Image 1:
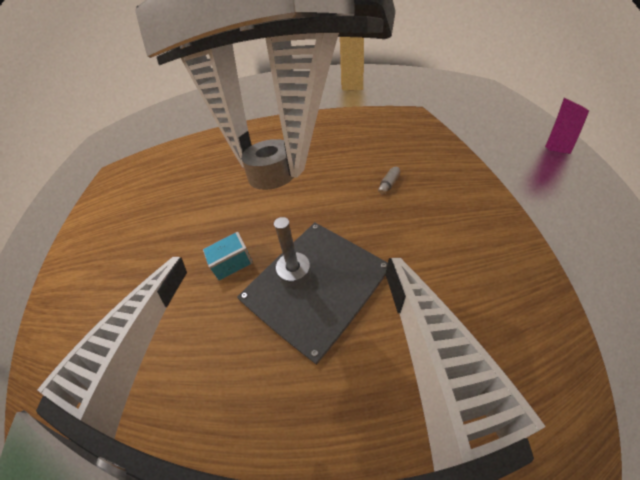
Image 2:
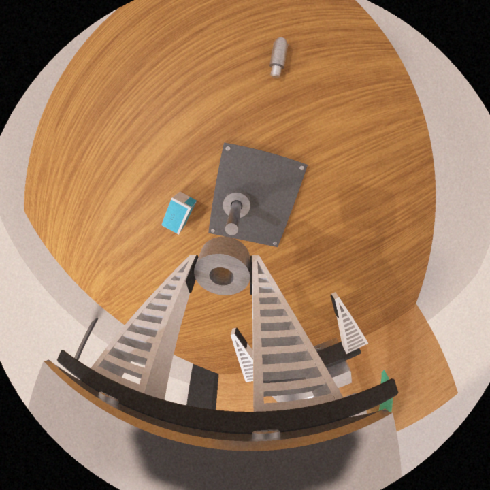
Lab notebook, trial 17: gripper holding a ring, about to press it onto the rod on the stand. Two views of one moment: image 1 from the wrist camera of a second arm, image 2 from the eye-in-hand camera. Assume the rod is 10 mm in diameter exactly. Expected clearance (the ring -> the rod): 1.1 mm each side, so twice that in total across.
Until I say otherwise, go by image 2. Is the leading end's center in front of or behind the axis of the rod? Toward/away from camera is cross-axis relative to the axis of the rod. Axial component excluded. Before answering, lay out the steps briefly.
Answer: Image 2: leading end at (225, 257), rod at (231, 229)
Image 1: leading end at (271, 174), rod at (281, 222)
Let g be the gap along the axis, d the offset away from image 2's camera, and s the offset to the right in image 2
s ≈ -0.5 mm
In image 2 it looks 16.3 mm out along the axis: 0.48 g + 0.88 d = 16.3
In image 1 it looks 27.9 mm out along the axis: 0.71 g - 0.41 d - 0.57 s = 27.9
Solving: g = 37.7 mm, d = -2.0 mm
Final answer: in front
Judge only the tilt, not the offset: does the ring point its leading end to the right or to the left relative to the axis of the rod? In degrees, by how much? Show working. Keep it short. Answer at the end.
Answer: Leading end at (225, 257)
10 mm back along its center line: (222, 269)
If it were straight, that would be at (222, 269)
The difference has a component of 0.0 px to the right
At about 1.94 px/mm, that's 0.0 / 1.94 = 0.0 mm
Its tail end leans asin(0.0 / 10) = 0° that way
Final answer: 0°
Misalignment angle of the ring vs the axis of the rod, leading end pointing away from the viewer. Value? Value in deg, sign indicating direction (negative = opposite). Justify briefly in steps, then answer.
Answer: If it were straight, the ring would be seen about 38° from end-on
It's seen about 38° from end-on
Its tail end leans 38 - 38 = 0°
Final answer: 0
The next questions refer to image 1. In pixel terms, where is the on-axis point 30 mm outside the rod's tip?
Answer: (272, 187)
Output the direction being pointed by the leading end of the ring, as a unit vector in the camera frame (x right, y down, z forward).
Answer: [0.07, 0.61, 0.79]
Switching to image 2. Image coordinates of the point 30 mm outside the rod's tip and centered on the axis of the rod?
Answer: (226, 252)
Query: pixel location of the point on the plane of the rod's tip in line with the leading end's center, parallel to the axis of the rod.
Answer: (231, 226)
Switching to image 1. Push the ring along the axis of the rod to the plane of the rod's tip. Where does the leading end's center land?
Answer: (282, 220)
